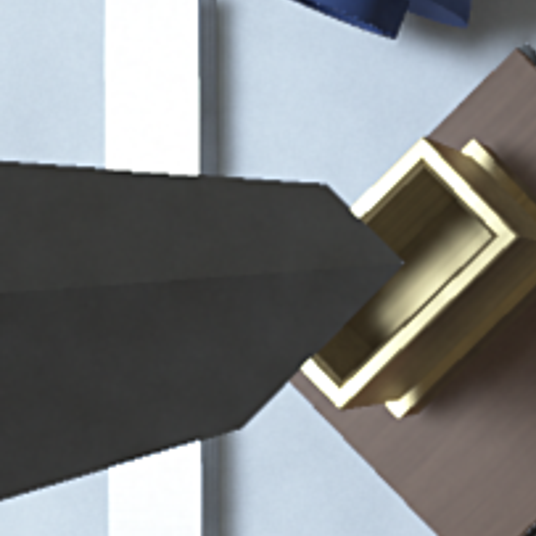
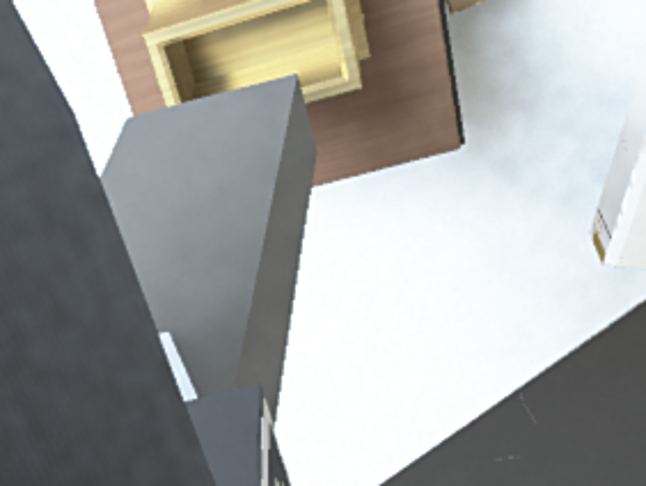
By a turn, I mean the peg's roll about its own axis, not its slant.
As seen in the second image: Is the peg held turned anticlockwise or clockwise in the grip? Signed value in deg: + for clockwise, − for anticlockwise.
0
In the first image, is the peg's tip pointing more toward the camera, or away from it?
away
